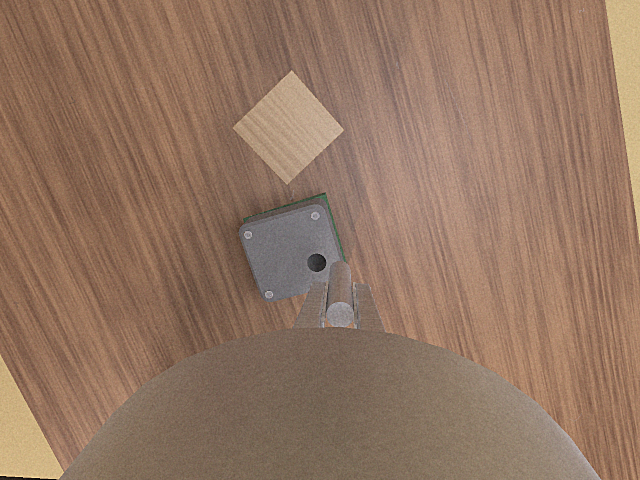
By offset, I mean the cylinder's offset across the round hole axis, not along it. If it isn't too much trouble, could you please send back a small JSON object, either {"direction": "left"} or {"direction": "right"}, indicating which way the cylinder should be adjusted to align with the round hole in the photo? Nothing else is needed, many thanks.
{"direction": "left"}

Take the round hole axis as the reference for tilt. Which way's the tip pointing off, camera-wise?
Away from the camera.

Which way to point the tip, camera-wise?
Toward the camera.

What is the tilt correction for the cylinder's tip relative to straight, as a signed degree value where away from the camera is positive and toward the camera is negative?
-2°

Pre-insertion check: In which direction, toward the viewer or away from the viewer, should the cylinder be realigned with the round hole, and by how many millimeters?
Away from the viewer, 6 mm

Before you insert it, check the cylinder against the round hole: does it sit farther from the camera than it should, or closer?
Closer
